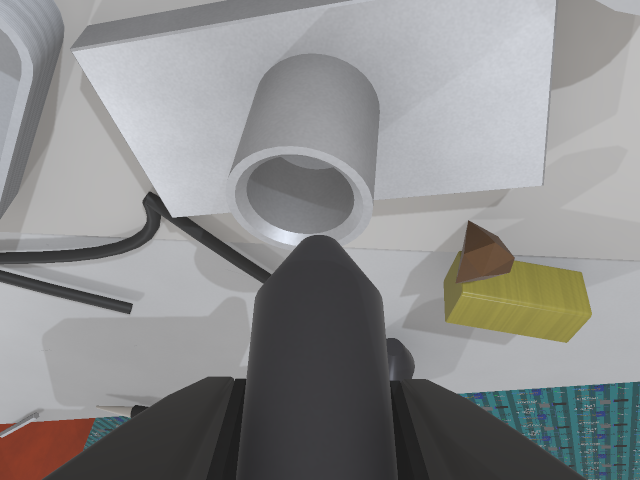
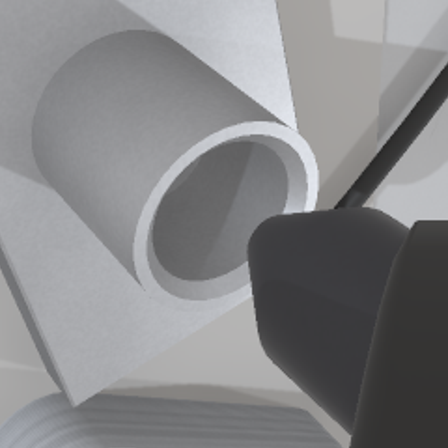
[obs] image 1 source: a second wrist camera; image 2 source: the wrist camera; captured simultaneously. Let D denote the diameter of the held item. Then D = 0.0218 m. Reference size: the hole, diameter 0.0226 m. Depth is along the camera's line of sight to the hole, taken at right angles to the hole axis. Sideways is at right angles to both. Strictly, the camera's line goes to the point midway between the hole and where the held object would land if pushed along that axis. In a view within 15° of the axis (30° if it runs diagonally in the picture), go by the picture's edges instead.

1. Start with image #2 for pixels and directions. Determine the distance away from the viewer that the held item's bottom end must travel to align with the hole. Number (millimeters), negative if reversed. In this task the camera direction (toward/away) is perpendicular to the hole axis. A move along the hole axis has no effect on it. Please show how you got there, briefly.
Image #2: tip at [273, 243], hole at [230, 220]
Image #1: tip at [319, 249], hole at [298, 204]
Let g be the gap along the axis, d the offset away from image #2's camera, and s the offset downward in image #2
s ≈ -1.5 mm
In image #2 it looks 6.0 mm out along the axis: 0.74 g + 0.68 d = 6.0
In image #1 it looks 5.3 mm across the axis (right is positive): -0.68 d - 0.74 s = 5.3
Solving: g = 13.8 mm, d = -6.2 mm
Answer: 6.2
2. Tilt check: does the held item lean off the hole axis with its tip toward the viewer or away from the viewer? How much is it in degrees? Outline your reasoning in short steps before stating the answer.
If it were straight, the held item would be seen about 50° from end-on
It's seen about 45° from end-on
Its back end leans 50 - 45 = 5° toward the viewer, so its tip points away from the viewer
Answer: 5 degrees away
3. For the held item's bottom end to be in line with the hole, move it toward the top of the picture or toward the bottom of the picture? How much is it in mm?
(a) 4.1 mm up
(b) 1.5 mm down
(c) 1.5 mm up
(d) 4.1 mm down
b
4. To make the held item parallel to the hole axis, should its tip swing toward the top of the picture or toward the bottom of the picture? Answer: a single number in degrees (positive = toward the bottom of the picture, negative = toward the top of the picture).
-3
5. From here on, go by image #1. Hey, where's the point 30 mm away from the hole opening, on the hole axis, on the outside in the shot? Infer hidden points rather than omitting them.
[274, 328]
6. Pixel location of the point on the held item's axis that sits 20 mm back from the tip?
[318, 342]
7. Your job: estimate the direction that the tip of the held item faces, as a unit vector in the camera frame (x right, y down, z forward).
[0.00, -0.74, 0.67]
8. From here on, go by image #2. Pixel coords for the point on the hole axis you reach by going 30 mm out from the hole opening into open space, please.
[367, 345]
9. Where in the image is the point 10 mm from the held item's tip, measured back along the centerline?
[320, 279]
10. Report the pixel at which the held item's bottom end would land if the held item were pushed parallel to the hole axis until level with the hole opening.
[215, 190]
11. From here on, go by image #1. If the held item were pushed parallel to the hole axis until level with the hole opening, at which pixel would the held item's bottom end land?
[327, 197]
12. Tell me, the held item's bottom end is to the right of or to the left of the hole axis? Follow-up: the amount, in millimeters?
5.4 mm right
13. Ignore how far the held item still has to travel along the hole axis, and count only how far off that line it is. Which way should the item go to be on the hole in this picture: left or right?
left
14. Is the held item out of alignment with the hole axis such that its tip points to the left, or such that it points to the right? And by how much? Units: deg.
6 degrees left
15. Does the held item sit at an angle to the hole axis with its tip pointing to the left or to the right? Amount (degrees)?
6 degrees left
